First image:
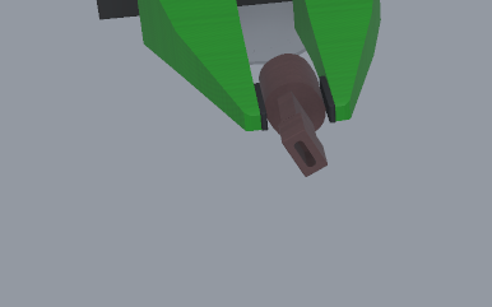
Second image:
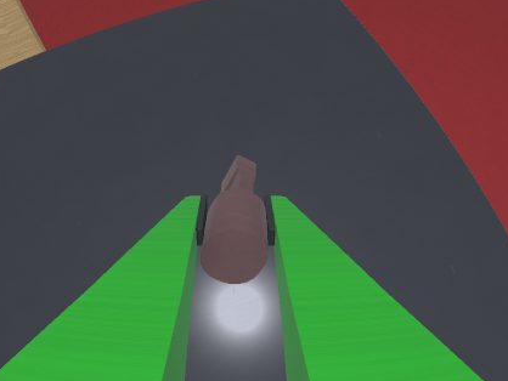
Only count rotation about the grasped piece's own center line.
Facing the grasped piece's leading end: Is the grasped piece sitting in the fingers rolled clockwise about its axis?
no
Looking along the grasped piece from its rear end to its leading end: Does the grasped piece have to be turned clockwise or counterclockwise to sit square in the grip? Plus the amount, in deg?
counterclockwise, 26.3°
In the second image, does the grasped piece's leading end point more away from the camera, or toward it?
away
